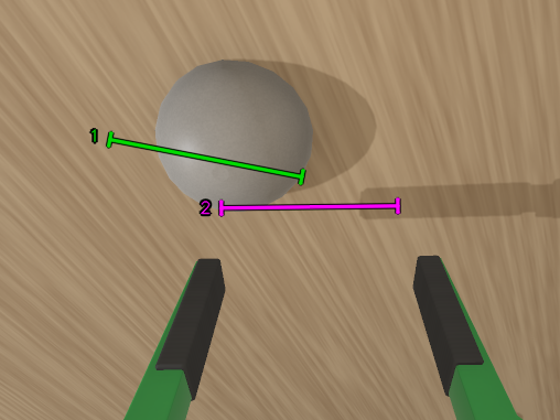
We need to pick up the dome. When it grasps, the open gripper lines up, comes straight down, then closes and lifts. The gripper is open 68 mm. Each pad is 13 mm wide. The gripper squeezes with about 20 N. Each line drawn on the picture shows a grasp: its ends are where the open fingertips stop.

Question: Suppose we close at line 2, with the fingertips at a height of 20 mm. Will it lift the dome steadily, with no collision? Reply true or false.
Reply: false
